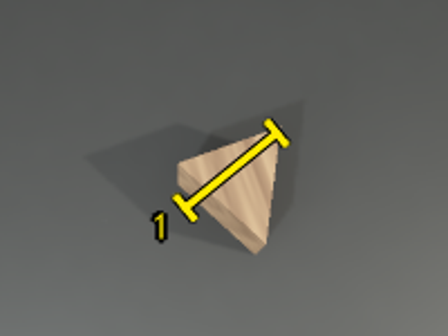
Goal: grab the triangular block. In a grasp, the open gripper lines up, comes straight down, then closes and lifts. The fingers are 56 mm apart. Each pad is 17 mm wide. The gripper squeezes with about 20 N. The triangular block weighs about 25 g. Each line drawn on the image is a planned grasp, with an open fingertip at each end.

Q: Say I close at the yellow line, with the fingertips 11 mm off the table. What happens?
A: It's held firmly, and lifts cleanly.
